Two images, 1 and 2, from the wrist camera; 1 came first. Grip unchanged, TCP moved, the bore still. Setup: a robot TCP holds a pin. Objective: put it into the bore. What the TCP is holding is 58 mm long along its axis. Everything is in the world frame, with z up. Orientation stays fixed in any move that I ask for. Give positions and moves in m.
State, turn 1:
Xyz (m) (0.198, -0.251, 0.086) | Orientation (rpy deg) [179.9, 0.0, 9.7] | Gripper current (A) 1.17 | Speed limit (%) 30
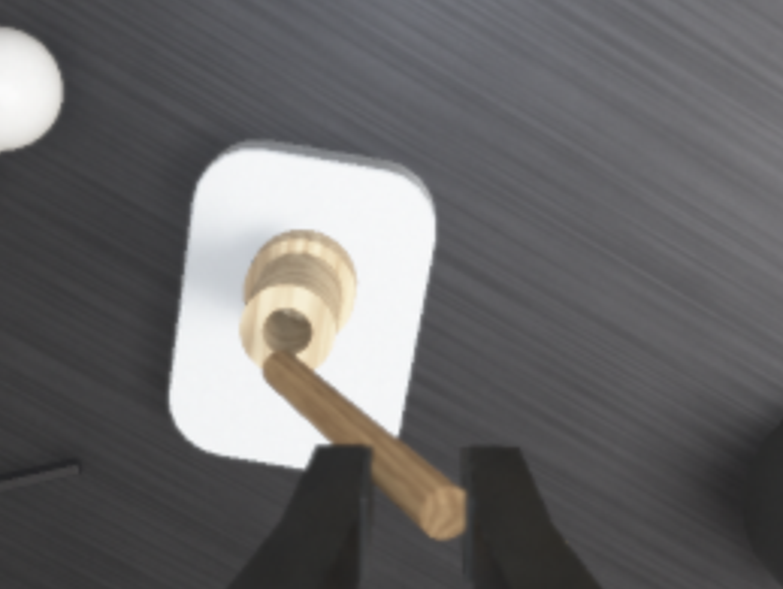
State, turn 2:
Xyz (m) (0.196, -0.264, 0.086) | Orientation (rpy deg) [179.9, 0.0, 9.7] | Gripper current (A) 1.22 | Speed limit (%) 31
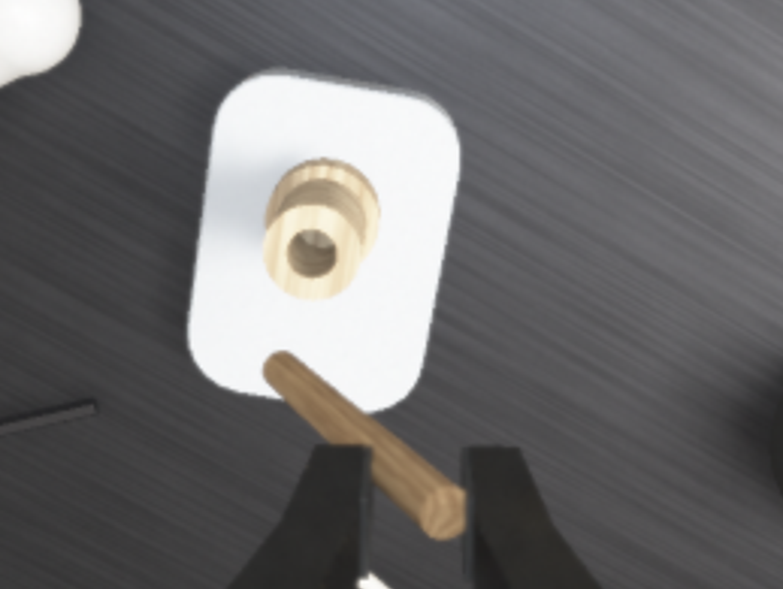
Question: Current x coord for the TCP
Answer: 0.196 m
